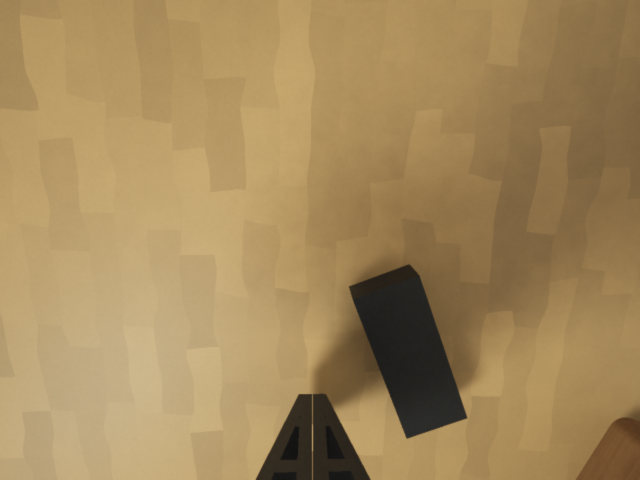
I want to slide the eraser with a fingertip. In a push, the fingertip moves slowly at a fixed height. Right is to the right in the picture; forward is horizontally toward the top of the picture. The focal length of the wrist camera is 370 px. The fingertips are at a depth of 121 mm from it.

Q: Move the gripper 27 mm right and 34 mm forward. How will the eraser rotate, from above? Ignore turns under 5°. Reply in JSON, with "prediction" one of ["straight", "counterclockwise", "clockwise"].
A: {"prediction": "clockwise"}

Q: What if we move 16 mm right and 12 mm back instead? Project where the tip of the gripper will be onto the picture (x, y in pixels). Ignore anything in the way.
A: (359, 444)
